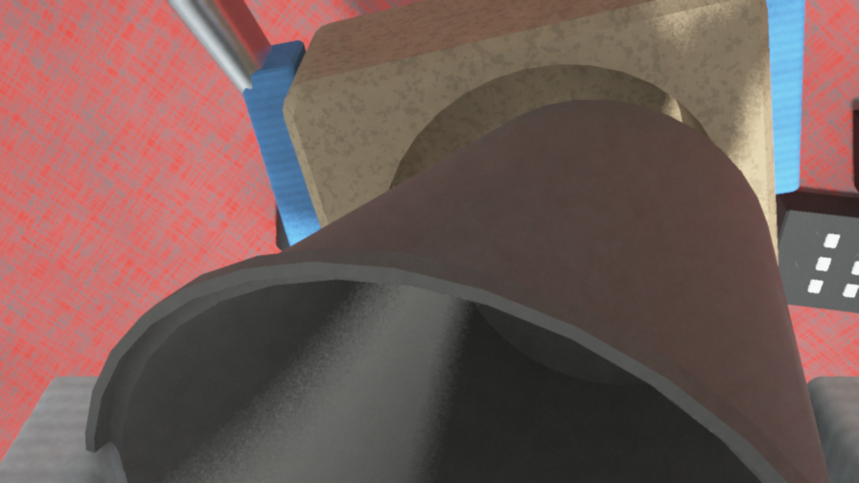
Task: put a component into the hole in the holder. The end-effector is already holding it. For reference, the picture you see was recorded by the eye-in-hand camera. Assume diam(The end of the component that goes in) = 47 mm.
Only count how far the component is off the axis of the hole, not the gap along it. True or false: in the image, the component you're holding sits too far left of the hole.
False
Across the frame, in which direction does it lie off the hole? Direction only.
right
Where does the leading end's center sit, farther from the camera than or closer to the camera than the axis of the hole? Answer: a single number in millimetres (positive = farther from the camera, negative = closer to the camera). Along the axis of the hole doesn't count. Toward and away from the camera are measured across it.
-0.9
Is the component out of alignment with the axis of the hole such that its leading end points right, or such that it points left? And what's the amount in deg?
Right, 21°
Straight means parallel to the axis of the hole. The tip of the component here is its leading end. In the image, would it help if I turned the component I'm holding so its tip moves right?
No
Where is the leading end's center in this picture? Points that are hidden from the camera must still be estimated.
(598, 254)
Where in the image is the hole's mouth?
(555, 232)
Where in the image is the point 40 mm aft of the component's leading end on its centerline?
(517, 428)
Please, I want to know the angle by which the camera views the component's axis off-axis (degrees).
31°
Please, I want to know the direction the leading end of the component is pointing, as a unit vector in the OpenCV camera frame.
[0.38, -0.47, 0.80]
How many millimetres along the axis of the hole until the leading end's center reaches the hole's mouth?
11.7 mm
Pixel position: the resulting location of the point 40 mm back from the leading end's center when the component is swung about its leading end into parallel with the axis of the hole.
(665, 442)
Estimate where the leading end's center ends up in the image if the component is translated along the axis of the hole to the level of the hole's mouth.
(585, 217)
